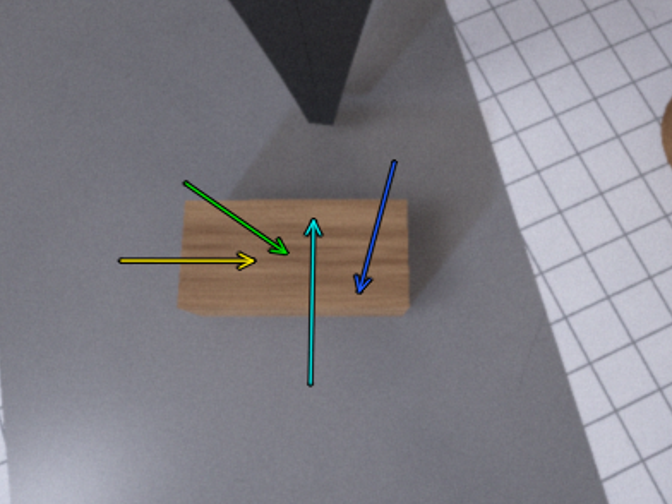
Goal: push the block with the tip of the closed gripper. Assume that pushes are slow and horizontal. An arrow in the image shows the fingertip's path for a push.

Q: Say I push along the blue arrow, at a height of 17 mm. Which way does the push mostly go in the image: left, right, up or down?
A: down

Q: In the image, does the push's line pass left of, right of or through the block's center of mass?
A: Right of it

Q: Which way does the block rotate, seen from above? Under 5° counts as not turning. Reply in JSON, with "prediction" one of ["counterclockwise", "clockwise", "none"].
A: {"prediction": "clockwise"}
